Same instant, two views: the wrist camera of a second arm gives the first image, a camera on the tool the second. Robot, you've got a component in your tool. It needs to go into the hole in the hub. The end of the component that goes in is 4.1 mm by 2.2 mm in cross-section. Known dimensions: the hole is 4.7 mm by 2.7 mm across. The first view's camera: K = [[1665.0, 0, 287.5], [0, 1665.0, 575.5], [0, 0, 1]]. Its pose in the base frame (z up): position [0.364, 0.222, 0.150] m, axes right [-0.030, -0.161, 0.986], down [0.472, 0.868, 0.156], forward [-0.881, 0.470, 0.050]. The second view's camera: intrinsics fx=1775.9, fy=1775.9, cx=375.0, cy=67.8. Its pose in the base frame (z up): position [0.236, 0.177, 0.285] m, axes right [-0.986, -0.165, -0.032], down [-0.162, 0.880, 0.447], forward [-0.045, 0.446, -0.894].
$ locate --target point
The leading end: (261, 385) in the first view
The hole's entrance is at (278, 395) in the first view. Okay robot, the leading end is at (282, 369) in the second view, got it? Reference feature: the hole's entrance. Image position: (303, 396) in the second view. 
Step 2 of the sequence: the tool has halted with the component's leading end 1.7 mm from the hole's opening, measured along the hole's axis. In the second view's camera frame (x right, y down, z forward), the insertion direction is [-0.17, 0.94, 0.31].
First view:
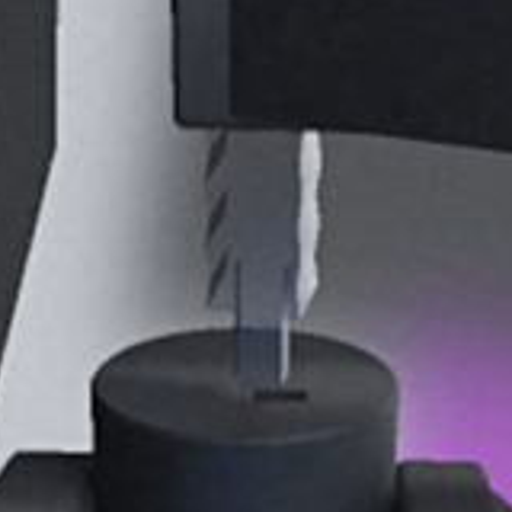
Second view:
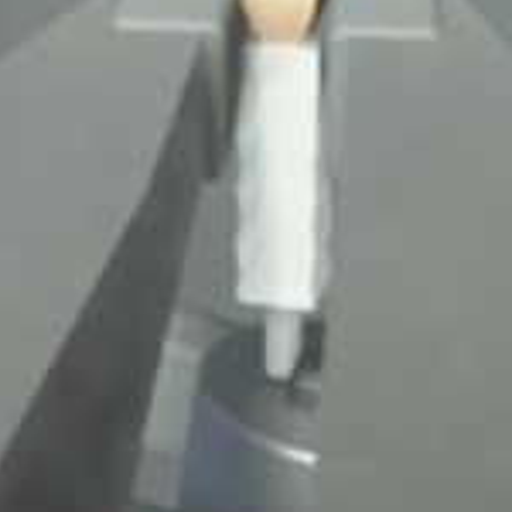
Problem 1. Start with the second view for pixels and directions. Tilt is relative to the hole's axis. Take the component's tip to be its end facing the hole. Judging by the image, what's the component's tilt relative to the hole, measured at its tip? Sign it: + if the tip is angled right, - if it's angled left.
8°
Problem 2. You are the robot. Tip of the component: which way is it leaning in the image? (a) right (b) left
a
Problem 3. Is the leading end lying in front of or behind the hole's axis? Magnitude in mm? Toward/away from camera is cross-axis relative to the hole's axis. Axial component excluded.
behind, 1 mm
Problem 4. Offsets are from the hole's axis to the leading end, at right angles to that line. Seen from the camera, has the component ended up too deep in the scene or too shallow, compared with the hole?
Too deep
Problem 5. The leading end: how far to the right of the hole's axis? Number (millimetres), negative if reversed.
-2
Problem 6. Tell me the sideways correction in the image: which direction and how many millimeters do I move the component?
Right, 2 mm
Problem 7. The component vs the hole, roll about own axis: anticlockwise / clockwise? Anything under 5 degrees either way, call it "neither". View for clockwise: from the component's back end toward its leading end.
clockwise
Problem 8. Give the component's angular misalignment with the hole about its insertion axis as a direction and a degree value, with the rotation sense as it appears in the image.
clockwise 10 deg
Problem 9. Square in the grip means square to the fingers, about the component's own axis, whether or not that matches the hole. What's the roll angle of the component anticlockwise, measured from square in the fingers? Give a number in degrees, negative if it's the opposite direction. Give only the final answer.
-10
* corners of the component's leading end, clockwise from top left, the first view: (245, 379), (281, 383), (276, 392), (241, 388)
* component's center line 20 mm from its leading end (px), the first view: (263, 159)
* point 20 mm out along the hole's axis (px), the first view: (282, 163)
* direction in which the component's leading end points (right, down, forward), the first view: [-0.02, 0.81, 0.59]
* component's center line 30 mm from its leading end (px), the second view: (288, 58)
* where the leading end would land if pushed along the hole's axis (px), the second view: (280, 385)
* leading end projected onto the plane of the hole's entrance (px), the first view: (260, 404)
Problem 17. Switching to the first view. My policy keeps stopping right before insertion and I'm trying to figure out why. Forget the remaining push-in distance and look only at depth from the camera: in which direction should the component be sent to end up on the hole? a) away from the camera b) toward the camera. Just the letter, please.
a
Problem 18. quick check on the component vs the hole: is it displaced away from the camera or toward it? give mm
toward the camera, 2 mm
